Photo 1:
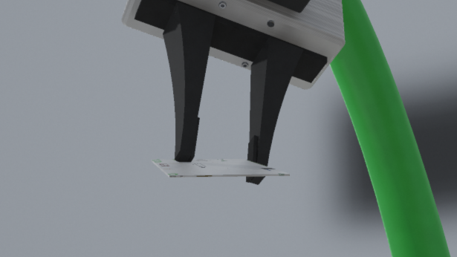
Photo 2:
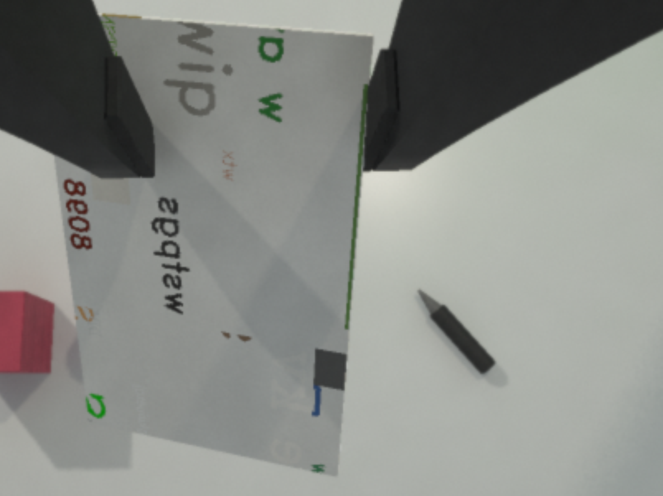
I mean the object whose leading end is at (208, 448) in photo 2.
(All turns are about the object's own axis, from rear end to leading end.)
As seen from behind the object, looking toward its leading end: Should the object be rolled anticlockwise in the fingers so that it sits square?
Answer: yes

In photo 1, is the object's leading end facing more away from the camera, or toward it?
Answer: toward
